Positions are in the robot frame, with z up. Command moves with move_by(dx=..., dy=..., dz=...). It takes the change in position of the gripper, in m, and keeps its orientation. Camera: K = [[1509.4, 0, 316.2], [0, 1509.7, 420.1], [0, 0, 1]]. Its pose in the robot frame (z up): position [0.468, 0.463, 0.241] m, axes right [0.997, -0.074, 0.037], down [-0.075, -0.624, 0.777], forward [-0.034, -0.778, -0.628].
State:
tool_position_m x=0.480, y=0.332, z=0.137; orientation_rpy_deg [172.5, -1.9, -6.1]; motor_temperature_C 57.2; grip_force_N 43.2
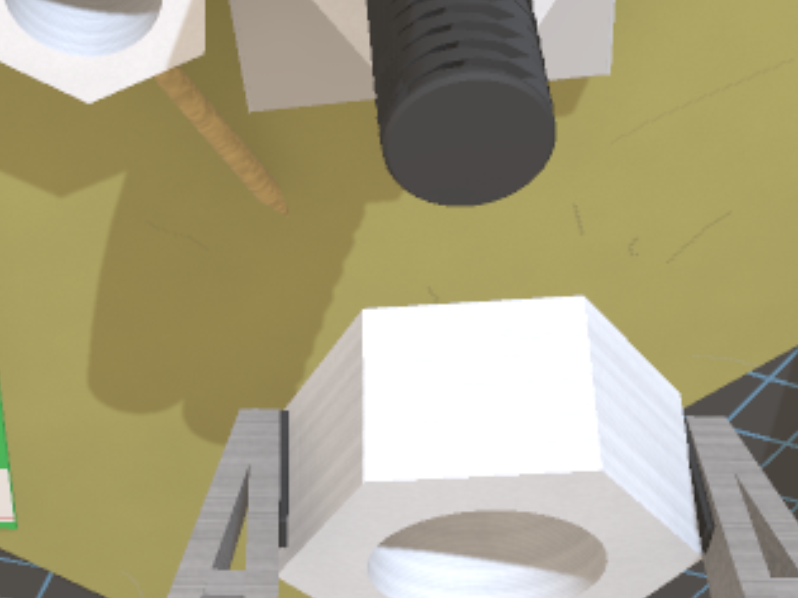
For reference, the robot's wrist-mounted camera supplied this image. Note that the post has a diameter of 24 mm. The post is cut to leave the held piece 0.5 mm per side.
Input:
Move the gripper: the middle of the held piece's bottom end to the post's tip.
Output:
move_by(dx=0.004, dy=-0.003, dz=-0.046)
